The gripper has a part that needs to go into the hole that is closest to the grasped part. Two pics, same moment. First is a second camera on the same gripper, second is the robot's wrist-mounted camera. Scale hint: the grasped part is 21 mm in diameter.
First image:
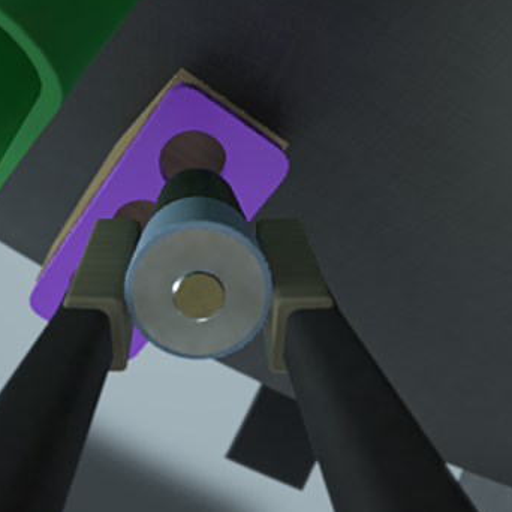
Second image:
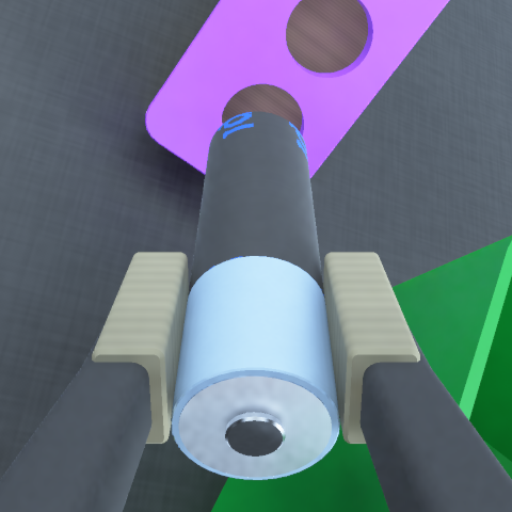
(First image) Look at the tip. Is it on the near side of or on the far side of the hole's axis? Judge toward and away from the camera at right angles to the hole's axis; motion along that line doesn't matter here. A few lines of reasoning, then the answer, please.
The first image: tip at (196, 207), hole at (193, 163)
The second image: tip at (257, 155), hole at (262, 125)
Let g be the gap along the axis, d the offset away from the first image's camera, and s the offset to the right in the first image
s ≈ 1.3 mm
In the first image it looks 11.5 mm out along the axis: 0.32 g + 0.95 d - 0.01 s = 11.5
In the second image it looks 6.3 mm out along the axis: 0.23 g - 0.97 d - 0.06 s = 6.3
Solving: g = 32.6 mm, d = 1.1 mm
So: Far side

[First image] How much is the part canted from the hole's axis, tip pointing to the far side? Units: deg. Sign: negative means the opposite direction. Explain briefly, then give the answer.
If it were straight, the part would be seen about 23° from end-on
It's seen about 10° from end-on
Its rear end leans 23 - 10 = 13° to the near side, so its tip points to the far side
So: 13

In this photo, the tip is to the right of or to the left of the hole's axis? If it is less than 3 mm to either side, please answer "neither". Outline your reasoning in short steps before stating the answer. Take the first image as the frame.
Tip at (196, 207), hole at (193, 163)
Gap along the axis ≈ 32.8 mm
Pushed straight in, it lands at (197, 167)
Its miss has a component of 4.2 px right
Scale that way ≈ 3.16 px/mm
Offset = 4.2 / 3.16 = 1.3 mm
So: neither
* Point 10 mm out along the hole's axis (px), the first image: (192, 174)
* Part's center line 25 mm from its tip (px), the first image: (197, 227)
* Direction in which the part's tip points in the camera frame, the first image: [-0.01, -0.10, 0.99]
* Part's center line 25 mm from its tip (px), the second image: (257, 222)
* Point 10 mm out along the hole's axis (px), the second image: (262, 134)
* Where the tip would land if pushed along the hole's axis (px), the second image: (257, 121)

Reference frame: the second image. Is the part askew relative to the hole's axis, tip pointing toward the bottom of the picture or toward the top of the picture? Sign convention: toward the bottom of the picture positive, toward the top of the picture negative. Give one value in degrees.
-13

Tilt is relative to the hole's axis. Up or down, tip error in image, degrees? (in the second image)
Up 13°
